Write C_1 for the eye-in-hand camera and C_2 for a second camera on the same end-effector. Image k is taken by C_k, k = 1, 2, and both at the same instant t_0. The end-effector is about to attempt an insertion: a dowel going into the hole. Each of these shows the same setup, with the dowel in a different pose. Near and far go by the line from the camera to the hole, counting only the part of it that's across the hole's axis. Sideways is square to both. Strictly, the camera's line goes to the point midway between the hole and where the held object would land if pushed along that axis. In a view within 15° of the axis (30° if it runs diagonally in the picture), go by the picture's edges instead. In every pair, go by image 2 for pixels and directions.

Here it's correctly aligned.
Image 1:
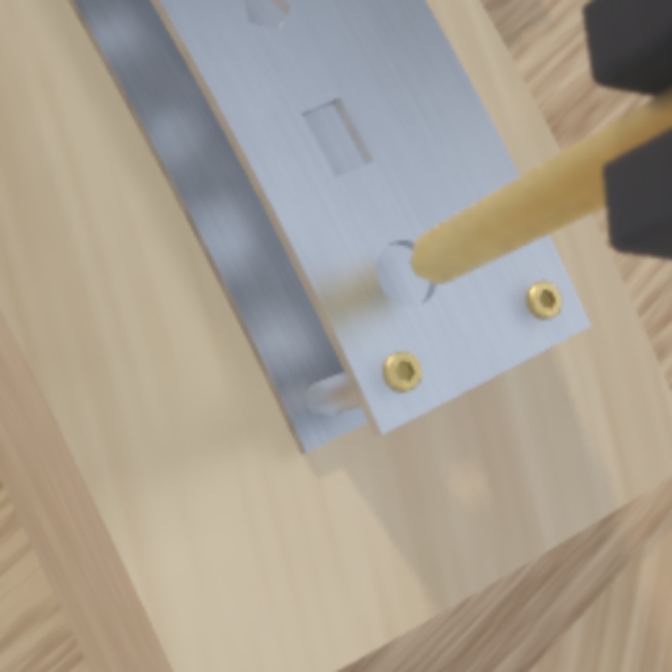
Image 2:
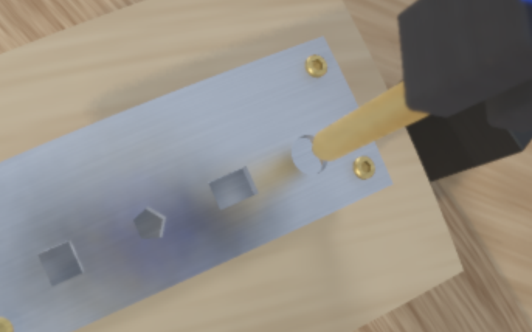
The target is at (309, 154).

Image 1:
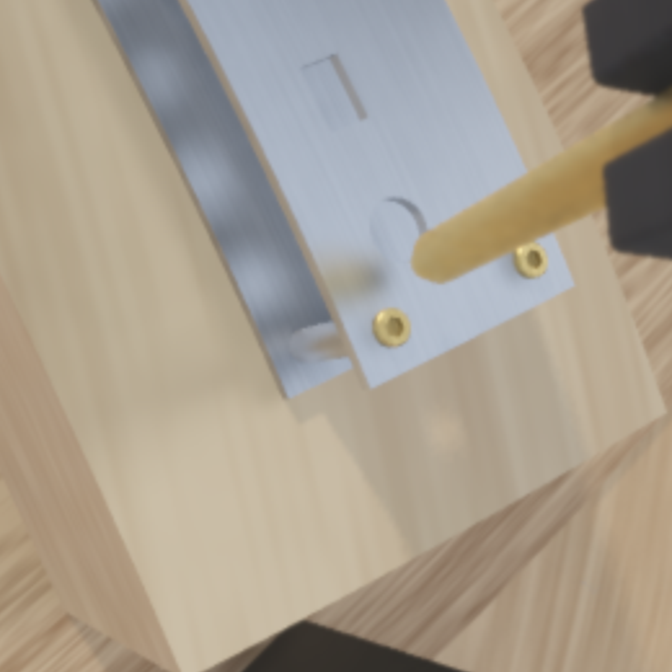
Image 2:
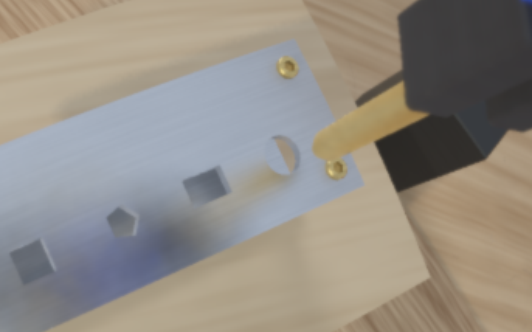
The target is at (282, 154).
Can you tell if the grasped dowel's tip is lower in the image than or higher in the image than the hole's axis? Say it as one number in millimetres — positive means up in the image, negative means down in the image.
-3
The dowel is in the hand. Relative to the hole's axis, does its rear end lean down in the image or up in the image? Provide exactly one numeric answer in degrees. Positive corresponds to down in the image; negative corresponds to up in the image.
0
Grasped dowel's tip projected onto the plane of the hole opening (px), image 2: (305, 157)

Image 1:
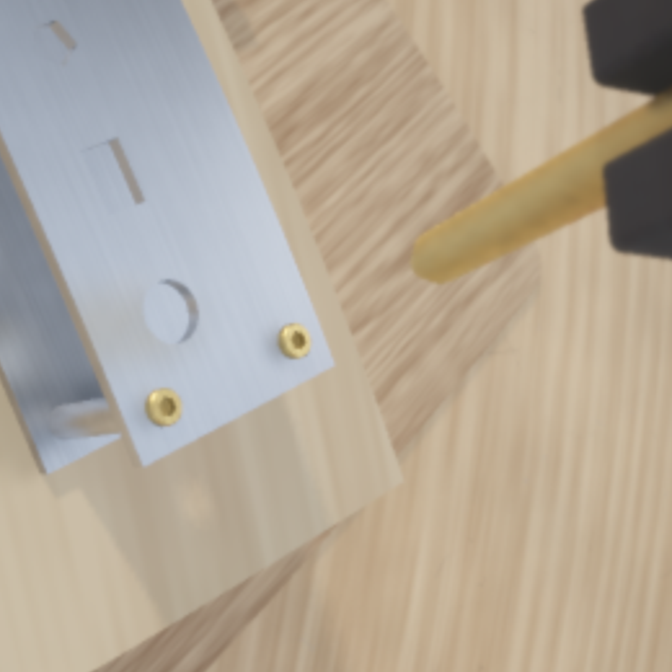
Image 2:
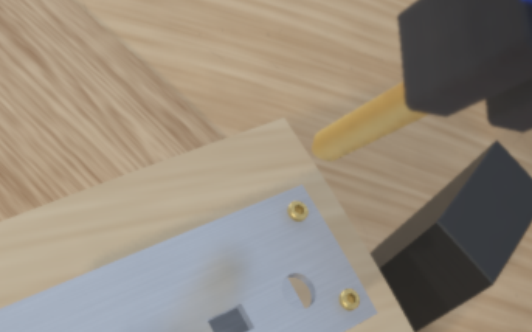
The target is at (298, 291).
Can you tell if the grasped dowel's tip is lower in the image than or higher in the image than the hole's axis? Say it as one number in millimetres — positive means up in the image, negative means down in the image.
16
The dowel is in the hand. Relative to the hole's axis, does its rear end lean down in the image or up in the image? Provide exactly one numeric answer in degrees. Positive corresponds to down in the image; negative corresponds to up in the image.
12
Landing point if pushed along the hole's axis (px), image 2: (272, 209)

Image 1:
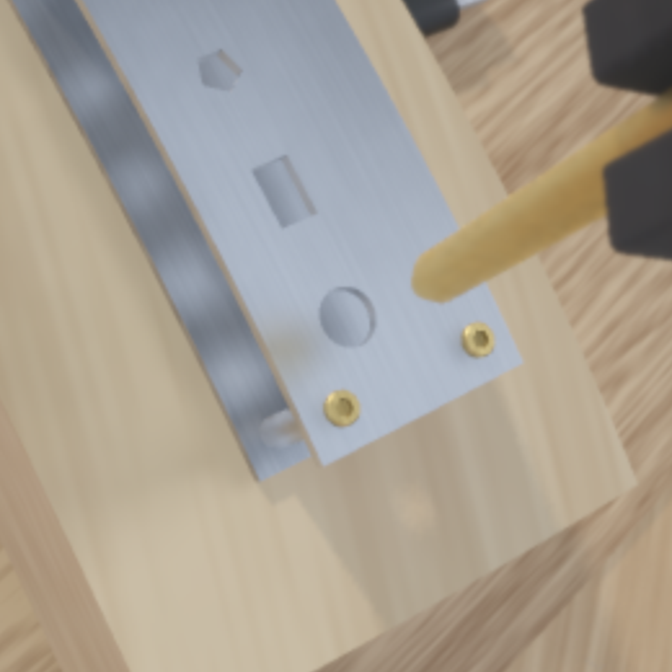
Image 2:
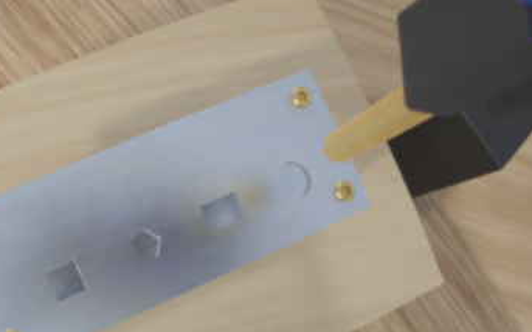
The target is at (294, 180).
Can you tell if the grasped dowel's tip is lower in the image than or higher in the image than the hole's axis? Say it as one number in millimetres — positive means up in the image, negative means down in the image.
2
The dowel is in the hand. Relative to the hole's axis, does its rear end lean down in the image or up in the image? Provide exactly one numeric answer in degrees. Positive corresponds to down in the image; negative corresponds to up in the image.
-1
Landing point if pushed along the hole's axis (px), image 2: (294, 171)

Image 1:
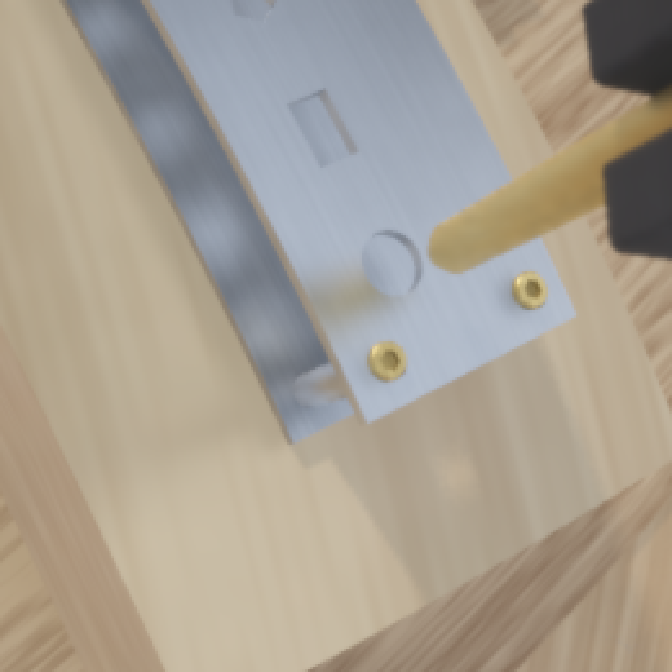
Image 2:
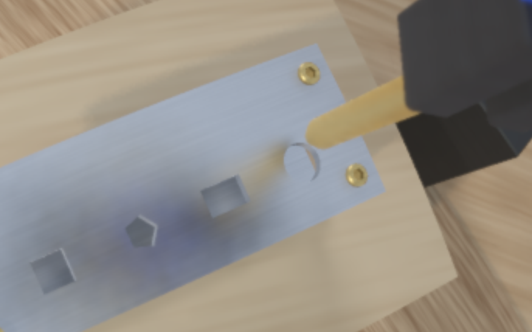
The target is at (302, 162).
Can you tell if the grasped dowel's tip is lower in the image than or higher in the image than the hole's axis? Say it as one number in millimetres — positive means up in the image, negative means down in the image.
3
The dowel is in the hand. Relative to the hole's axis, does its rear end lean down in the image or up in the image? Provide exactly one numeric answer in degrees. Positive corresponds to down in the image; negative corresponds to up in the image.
3
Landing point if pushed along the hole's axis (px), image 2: (301, 143)

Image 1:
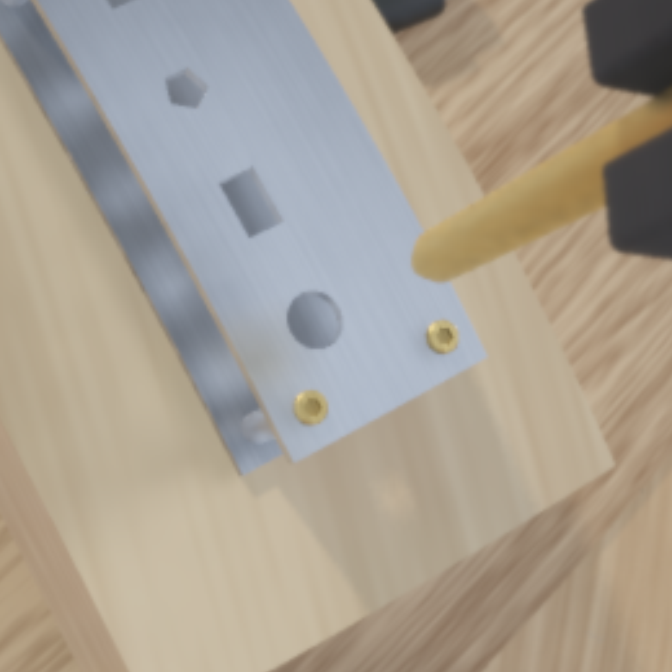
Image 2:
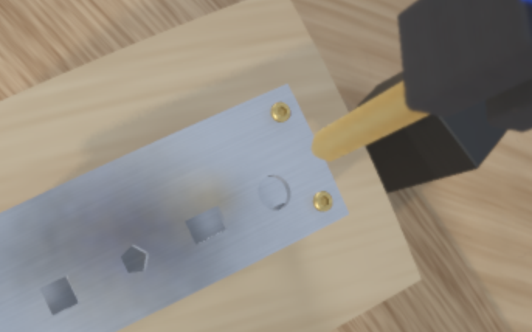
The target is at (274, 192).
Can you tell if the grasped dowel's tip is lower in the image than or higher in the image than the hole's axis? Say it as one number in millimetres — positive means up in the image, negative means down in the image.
5
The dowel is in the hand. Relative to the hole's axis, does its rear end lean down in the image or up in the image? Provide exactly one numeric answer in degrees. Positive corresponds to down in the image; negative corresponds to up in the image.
-2
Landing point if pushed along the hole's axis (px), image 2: (267, 173)
